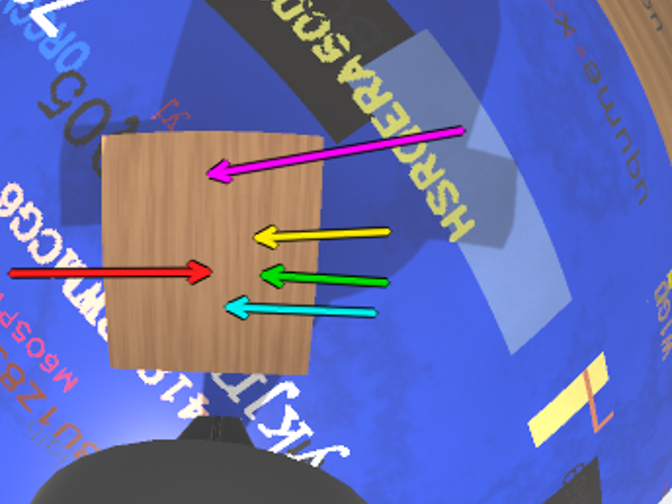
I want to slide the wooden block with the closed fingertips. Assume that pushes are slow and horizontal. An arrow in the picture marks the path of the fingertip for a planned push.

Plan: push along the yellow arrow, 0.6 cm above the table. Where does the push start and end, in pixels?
From [387, 231] to [258, 237]

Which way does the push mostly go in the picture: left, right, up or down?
left

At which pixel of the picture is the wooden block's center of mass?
[214, 246]

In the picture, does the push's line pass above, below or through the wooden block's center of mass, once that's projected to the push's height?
Through it

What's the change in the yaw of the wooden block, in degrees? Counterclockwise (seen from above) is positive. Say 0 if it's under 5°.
0
